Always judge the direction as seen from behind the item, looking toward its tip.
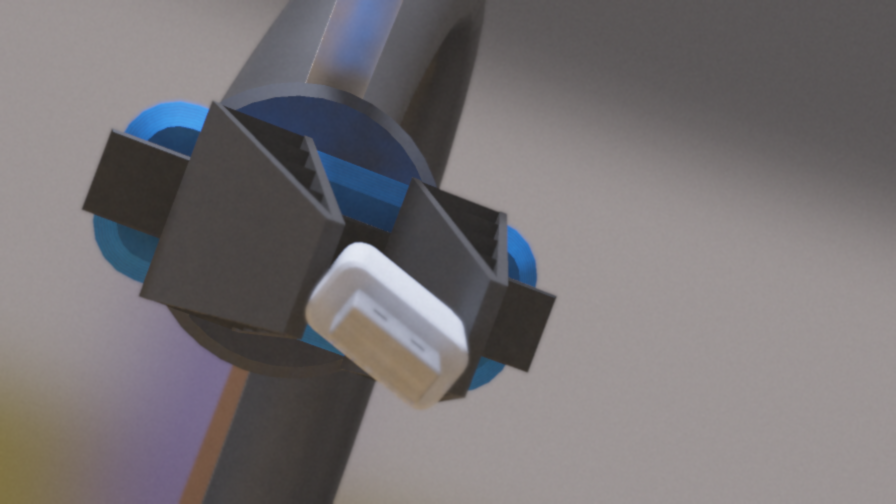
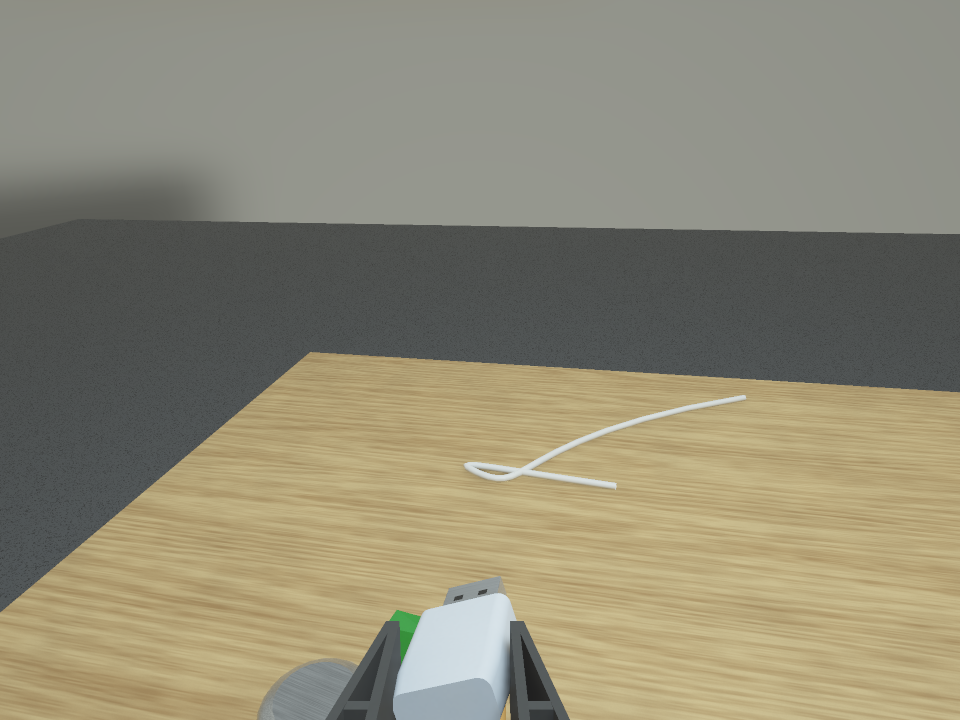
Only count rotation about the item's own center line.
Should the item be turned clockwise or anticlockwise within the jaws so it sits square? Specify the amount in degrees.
Clockwise, 18°

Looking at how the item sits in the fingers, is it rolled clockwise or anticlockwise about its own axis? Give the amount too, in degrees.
Anticlockwise, 18°
